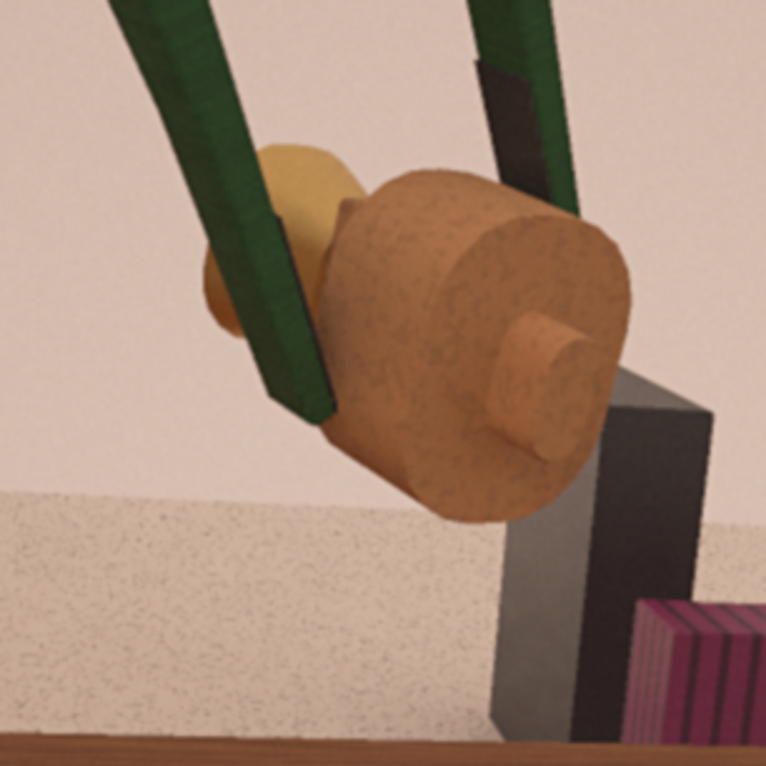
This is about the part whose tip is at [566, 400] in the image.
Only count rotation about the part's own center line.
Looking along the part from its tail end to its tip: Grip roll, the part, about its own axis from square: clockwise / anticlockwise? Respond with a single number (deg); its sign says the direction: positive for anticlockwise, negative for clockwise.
31.6

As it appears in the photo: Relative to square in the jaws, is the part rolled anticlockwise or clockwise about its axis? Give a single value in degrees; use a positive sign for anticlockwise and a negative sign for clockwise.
-31.6

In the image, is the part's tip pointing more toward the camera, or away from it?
Toward

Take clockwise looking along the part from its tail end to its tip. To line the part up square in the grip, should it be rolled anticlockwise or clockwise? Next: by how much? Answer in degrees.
31.6° clockwise

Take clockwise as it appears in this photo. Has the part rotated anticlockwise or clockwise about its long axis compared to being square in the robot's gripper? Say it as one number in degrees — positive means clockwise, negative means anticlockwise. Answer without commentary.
31.6
